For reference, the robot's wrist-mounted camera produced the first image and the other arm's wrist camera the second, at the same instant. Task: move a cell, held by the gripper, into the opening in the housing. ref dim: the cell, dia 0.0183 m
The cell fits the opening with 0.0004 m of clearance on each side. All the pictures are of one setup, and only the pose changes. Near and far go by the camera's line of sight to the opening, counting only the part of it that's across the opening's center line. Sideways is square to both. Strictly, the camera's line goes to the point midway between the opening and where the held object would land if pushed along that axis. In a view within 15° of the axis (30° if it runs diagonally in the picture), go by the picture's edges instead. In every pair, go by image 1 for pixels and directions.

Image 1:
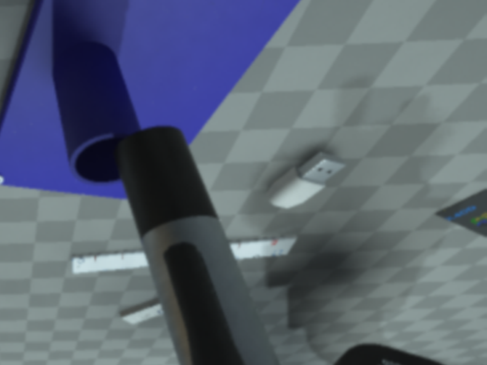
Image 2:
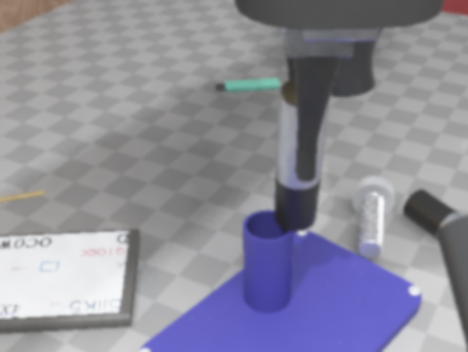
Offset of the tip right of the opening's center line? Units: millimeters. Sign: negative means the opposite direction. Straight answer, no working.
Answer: +11
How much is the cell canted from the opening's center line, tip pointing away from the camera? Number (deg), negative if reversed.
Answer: -10
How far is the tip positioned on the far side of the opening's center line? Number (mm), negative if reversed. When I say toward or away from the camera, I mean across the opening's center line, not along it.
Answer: -4
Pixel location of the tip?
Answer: (147, 145)
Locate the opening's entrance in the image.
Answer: (108, 161)
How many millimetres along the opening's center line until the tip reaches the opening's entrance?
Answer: 2 mm

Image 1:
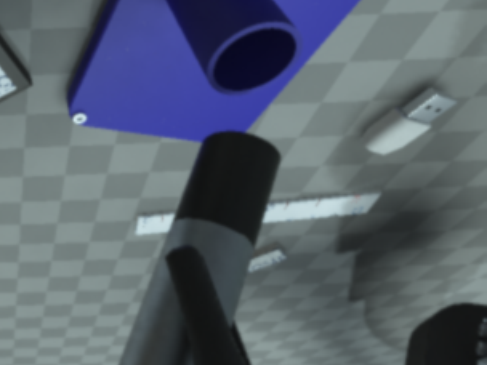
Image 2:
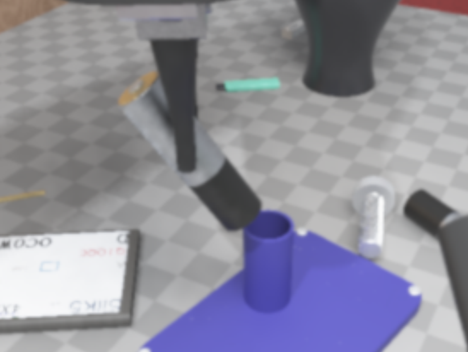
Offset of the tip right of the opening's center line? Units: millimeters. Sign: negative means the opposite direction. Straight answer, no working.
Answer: -13
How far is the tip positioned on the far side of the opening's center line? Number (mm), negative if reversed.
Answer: +11
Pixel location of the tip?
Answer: (239, 151)
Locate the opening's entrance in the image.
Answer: (253, 61)
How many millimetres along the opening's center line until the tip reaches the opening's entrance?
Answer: 16 mm

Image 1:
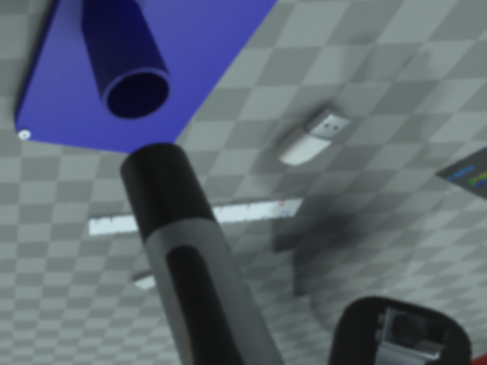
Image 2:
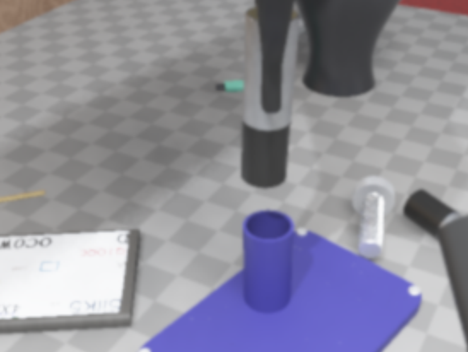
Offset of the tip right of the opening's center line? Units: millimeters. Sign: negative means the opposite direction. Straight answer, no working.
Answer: -2
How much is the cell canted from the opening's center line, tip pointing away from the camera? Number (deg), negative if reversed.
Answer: +1
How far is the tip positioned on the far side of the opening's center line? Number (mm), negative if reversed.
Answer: +2
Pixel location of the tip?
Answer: (152, 164)
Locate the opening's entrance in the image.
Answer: (137, 96)
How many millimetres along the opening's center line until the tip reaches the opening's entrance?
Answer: 26 mm

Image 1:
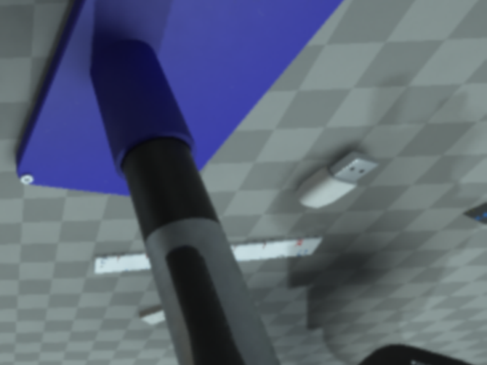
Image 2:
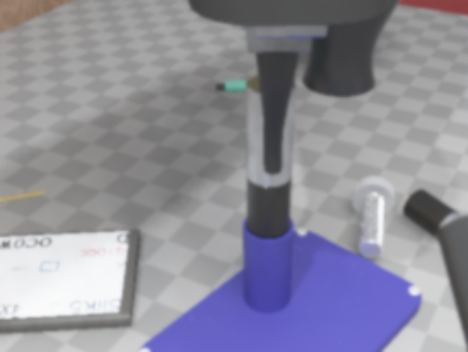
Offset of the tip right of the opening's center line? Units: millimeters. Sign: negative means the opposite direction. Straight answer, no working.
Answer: 0
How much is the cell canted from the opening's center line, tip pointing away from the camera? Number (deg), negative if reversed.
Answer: 0
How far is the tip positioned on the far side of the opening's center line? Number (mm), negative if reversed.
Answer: 0
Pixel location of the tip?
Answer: (155, 161)
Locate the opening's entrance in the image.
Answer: (155, 160)
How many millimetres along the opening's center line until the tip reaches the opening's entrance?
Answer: 1 mm

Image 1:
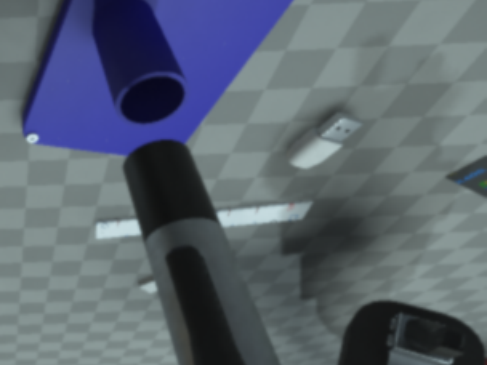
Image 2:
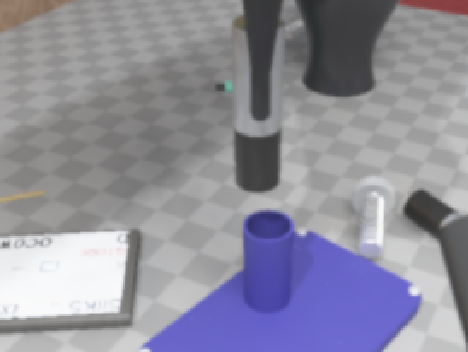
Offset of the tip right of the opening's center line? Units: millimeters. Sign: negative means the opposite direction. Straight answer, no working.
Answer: -5
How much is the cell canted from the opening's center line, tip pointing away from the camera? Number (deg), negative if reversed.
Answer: 0
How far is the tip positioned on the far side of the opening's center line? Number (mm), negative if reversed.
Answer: 0
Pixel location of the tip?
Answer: (155, 161)
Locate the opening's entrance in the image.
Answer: (152, 101)
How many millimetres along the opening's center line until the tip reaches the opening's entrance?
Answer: 23 mm
